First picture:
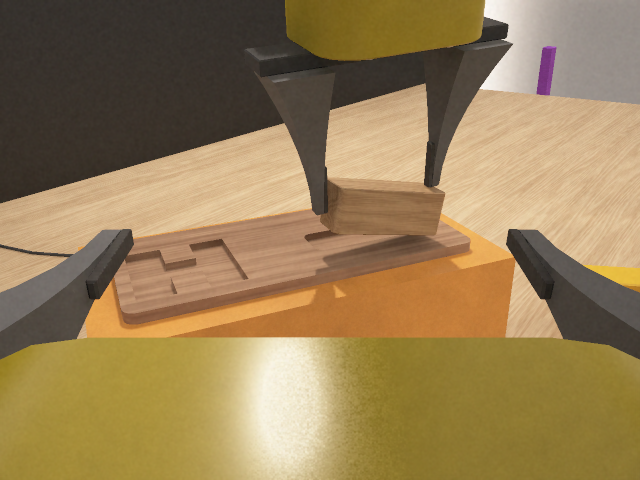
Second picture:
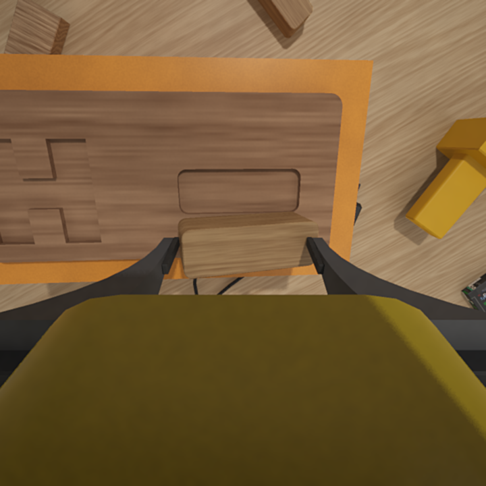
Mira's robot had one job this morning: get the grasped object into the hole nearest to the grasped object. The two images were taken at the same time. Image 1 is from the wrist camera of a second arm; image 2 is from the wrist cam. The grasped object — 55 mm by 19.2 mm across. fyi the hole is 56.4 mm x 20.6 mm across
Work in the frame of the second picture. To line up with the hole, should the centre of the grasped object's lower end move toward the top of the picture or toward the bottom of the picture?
Up

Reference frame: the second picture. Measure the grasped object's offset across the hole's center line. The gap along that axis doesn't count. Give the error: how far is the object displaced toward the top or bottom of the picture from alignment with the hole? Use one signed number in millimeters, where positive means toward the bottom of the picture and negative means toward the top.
+18.1 mm

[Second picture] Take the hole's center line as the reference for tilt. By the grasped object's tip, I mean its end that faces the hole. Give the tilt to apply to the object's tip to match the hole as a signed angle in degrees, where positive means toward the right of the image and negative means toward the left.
+11°

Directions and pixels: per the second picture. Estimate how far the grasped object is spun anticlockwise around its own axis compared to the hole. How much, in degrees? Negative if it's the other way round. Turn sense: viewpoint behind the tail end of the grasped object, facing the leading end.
0
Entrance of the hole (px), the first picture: (361, 233)
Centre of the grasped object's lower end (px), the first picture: (378, 228)
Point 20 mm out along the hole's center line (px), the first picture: (362, 195)
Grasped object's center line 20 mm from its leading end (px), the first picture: (386, 186)
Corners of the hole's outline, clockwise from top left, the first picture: (301, 235), (400, 217), (421, 230), (317, 251)
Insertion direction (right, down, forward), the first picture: [0.02, 0.91, 0.41]
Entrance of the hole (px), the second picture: (239, 191)
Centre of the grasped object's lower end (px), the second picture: (240, 235)
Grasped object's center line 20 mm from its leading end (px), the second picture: (253, 249)
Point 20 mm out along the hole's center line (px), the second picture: (243, 199)
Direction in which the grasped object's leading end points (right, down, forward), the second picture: [-0.26, -0.29, 0.92]
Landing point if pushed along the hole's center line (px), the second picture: (239, 229)
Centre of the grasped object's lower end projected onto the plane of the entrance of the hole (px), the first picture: (378, 247)
